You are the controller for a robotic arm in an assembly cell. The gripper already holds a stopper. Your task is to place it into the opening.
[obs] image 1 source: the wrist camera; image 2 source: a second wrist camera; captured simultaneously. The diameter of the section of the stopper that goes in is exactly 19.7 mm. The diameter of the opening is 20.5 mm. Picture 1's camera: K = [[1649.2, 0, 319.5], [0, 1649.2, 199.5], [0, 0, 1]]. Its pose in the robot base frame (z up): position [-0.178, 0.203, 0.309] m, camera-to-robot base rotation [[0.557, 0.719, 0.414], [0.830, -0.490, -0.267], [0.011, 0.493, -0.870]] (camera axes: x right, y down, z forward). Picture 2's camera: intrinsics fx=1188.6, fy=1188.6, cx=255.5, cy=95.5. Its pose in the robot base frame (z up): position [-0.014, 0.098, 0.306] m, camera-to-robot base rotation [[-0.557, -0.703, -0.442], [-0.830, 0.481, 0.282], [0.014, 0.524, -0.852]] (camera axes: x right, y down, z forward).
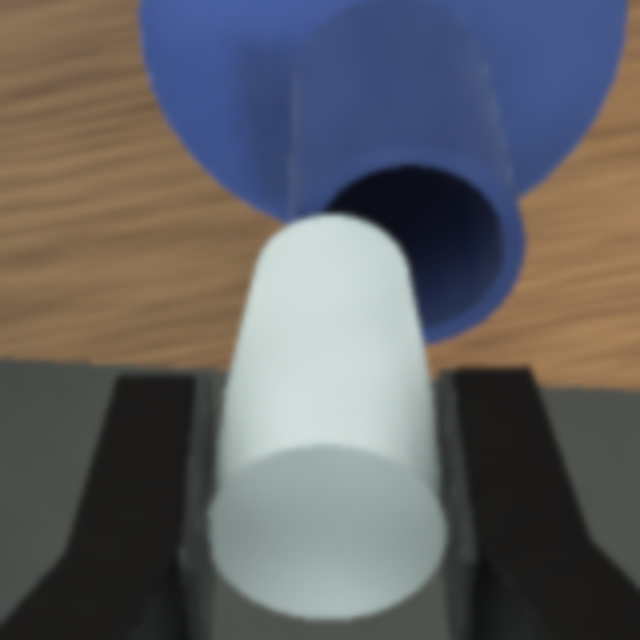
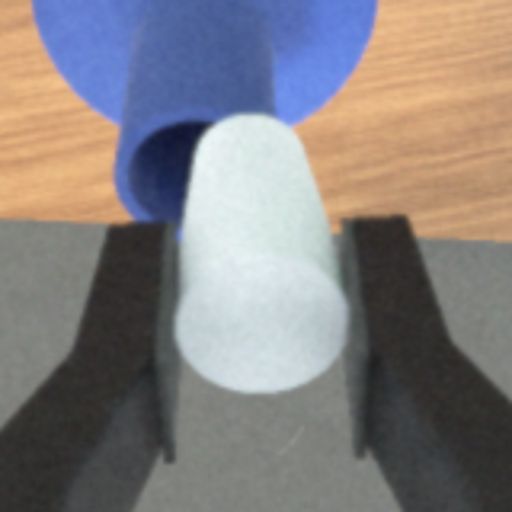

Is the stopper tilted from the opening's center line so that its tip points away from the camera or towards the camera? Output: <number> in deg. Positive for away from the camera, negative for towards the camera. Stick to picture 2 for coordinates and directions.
4
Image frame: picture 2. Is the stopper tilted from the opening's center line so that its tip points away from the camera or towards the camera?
Away
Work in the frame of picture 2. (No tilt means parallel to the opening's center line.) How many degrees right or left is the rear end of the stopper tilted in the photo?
2° right.
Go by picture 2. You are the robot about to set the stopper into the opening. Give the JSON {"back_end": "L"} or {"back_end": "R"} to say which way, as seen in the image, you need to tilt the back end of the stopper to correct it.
{"back_end": "L"}
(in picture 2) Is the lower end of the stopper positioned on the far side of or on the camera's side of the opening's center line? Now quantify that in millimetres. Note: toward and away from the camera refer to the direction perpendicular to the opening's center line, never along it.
3.4 mm to the camera's side
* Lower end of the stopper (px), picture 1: [331, 279]
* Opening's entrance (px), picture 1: [408, 249]
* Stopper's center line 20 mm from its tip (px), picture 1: [329, 401]
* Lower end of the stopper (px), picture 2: [250, 162]
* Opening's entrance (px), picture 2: [196, 177]
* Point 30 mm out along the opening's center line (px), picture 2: [189, 313]
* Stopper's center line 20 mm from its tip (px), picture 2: [256, 240]
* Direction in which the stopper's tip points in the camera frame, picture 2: [-0.04, -0.47, 0.88]
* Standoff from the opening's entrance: 0.7 mm
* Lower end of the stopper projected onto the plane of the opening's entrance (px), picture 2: [250, 159]
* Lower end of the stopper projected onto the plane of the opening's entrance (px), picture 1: [331, 276]
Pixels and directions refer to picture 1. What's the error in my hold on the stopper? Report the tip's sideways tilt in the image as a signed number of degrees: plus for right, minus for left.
2°
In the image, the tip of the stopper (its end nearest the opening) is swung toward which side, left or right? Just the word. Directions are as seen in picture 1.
right
